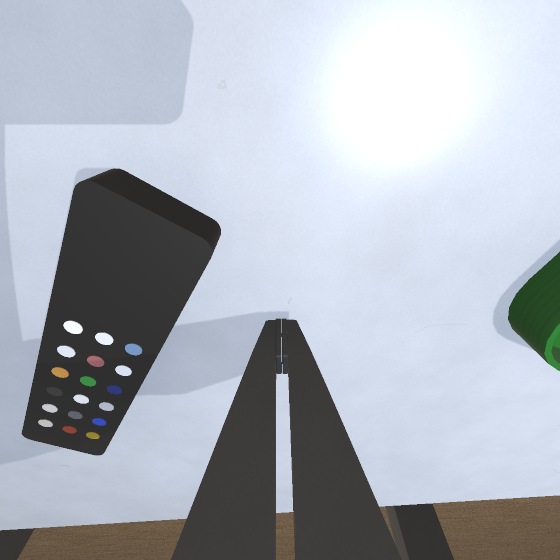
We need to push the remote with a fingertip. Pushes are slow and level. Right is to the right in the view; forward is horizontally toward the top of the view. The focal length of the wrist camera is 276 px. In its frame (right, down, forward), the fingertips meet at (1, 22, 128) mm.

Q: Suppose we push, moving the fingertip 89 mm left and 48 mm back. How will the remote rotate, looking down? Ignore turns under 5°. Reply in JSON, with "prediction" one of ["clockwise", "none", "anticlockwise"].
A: {"prediction": "clockwise"}

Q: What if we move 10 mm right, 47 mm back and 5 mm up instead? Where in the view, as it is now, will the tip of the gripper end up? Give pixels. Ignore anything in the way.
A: (300, 397)

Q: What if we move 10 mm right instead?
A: (301, 326)
